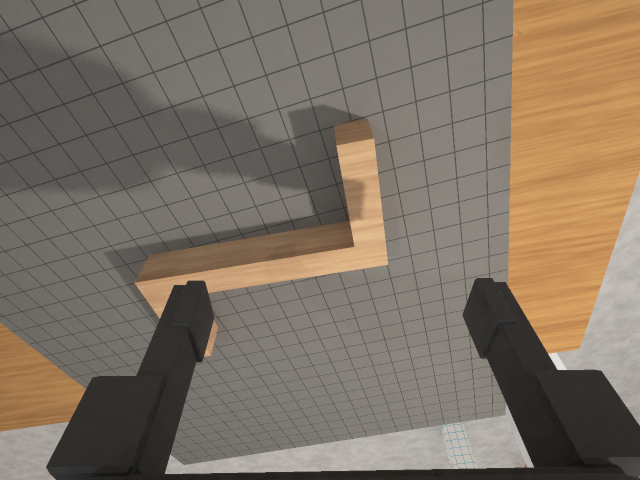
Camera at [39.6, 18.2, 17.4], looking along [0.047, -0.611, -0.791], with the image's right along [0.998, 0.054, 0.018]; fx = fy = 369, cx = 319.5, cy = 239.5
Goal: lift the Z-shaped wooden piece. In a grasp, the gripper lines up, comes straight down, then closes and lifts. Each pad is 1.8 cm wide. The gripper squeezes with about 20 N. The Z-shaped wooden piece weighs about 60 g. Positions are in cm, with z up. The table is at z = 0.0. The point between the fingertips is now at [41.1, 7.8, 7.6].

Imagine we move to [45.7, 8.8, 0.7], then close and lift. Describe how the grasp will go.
It's held firmly, and lifts cleanly.

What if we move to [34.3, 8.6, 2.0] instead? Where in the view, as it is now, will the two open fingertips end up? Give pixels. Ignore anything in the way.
[89, 199] and [295, 198]

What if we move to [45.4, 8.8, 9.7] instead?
[326, 330] and [627, 327]

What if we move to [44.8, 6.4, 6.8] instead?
[306, 312] and [535, 309]

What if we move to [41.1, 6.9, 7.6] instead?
[213, 315] and [461, 312]
